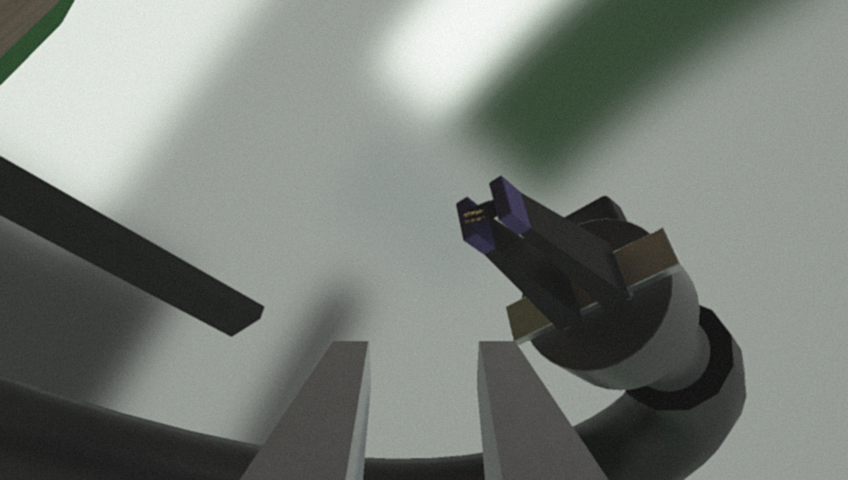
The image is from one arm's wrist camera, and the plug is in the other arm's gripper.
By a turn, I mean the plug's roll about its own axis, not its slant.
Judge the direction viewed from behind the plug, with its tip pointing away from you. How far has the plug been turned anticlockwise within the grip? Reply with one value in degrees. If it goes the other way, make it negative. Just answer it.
18
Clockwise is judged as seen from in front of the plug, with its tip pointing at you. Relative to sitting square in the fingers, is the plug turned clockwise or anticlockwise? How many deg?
18° clockwise
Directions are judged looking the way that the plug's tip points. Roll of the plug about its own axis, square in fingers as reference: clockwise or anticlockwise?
anticlockwise
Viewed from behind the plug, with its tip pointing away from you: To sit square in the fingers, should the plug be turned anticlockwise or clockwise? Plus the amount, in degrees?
18° clockwise
